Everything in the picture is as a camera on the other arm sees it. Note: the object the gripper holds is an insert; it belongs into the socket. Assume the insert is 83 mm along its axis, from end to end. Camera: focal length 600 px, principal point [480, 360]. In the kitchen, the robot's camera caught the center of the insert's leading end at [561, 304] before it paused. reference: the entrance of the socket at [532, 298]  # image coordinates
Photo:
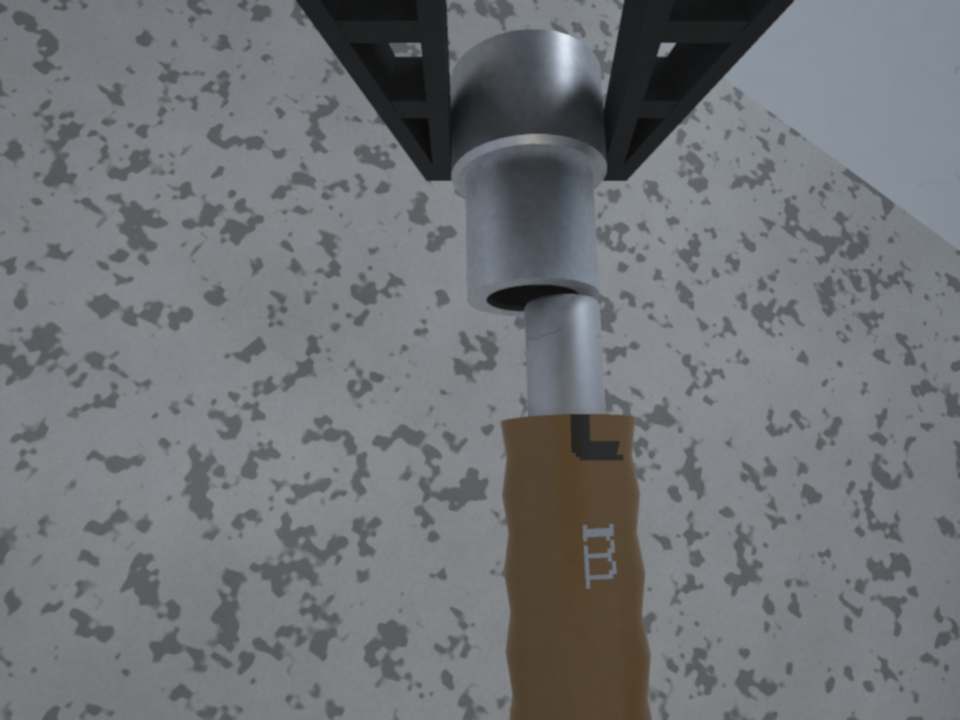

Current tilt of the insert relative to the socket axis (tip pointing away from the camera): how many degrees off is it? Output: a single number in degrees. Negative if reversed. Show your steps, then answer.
If it were straight, the insert would be seen about 74° from end-on
It's seen about 74° from end-on
Its tail end leans 74 - 74 = 0°
=> 0
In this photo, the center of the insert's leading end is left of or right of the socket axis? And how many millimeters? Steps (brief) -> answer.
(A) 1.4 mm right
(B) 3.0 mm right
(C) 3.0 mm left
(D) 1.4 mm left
Tip at [561, 304], socket at [532, 298]
Gap along the axis ≈ 0.6 mm
Pushed straight in, it lands at [561, 299]
Its miss has a component of 28.7 px right
Scale that way ≈ 9.67 px/mm
Offset = 28.7 / 9.67 = 3.0 mm
=> B
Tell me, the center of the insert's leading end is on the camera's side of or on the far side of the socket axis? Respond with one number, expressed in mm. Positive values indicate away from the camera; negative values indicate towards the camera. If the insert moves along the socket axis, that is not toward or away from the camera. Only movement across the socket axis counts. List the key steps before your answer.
Tip at [561, 304], socket at [532, 298]
Gap along the axis ≈ 0.6 mm
Pushed straight in, it lands at [561, 299]
Its miss has a component of 1.6 px away from the camera
Scale that way ≈ 2.75 px/mm
Offset = 1.6 / 2.75 = 0.6 mm
=> 0.6
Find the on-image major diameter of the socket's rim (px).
85 px
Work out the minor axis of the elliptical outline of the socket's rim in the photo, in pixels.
25 px
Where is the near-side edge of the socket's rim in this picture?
[531, 285]
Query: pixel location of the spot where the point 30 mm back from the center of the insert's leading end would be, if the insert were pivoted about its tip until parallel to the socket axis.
[575, 610]
